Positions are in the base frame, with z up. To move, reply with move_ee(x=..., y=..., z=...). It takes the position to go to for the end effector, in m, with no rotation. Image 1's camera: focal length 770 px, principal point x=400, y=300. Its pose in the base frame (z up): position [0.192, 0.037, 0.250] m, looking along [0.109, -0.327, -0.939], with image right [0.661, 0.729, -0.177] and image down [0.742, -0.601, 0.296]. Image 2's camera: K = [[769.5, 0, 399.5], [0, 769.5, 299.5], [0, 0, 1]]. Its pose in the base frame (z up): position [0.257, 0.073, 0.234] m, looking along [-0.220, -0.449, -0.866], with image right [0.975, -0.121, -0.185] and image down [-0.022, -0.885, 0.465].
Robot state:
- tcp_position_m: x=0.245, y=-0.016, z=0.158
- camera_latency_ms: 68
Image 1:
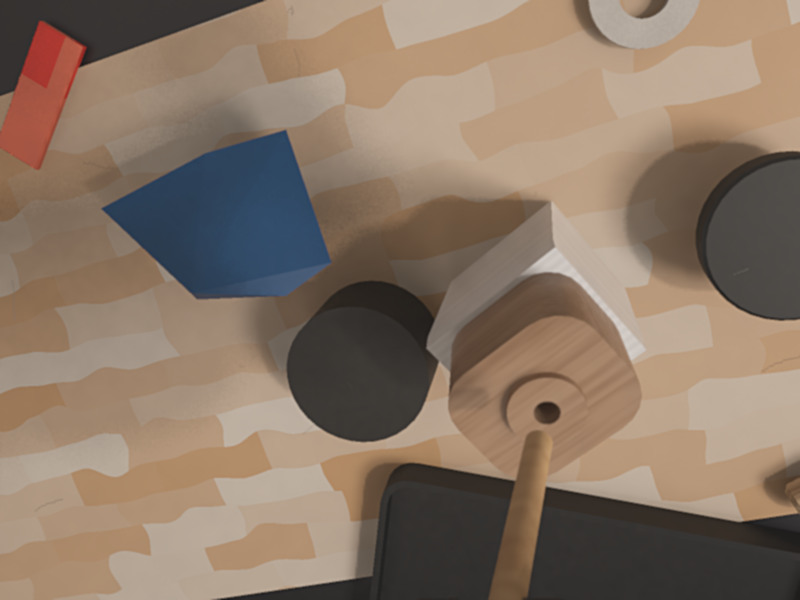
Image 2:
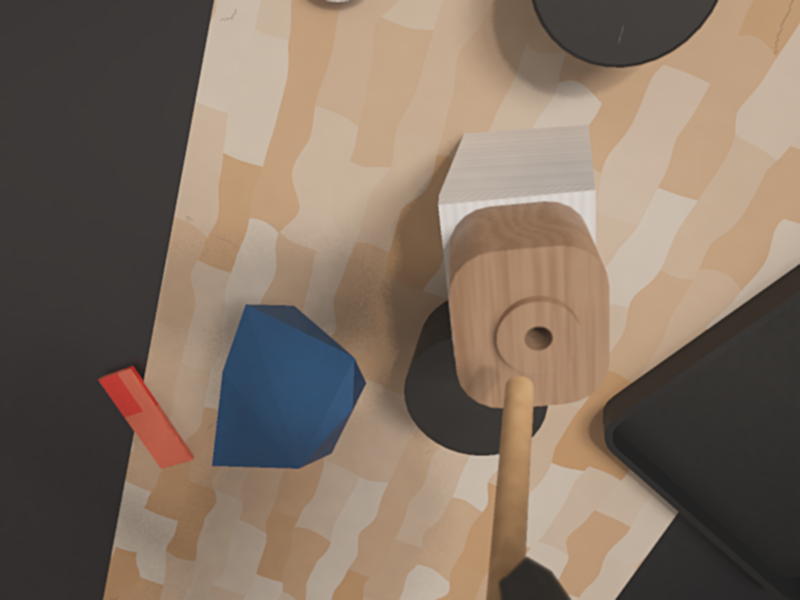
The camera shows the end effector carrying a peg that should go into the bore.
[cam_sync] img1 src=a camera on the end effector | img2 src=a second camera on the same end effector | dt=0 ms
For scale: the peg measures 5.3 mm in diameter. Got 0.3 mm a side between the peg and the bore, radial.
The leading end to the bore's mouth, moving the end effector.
move_ee(x=0.248, y=-0.016, z=0.140)

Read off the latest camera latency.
68 ms

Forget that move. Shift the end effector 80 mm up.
move_ee(x=0.245, y=-0.016, z=0.238)
